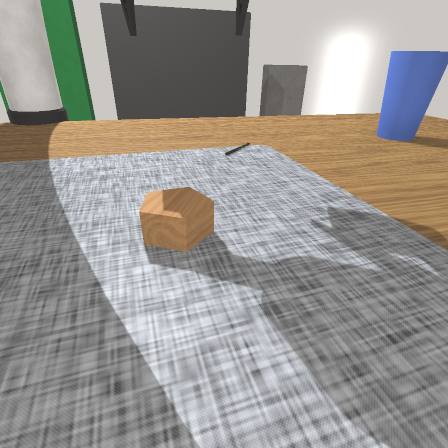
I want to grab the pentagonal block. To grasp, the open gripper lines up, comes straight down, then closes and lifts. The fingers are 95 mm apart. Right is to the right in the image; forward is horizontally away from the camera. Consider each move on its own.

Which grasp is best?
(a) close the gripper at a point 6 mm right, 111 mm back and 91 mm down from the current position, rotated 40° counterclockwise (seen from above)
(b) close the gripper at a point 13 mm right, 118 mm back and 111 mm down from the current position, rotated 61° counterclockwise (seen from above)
(b)

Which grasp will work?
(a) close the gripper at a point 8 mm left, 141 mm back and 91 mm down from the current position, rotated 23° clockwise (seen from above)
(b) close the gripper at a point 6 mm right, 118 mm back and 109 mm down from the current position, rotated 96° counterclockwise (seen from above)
(b)

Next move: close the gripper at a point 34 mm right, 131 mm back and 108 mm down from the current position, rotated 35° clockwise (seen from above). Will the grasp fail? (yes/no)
yes

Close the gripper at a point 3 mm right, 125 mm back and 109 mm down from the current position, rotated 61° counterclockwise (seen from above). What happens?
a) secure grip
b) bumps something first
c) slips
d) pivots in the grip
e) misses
a

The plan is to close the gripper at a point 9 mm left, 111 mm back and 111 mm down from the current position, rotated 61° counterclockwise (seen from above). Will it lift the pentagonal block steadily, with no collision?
No

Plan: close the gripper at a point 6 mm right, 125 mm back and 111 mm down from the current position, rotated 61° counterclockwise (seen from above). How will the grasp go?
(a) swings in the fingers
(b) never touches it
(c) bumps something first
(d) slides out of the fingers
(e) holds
e

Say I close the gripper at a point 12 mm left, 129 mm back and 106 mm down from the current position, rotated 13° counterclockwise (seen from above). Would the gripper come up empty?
No

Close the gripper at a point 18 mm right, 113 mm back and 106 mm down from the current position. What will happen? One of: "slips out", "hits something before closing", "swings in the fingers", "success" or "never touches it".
slips out

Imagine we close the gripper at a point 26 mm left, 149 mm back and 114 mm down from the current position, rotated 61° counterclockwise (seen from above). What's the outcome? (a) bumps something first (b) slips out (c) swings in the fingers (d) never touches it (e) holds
a
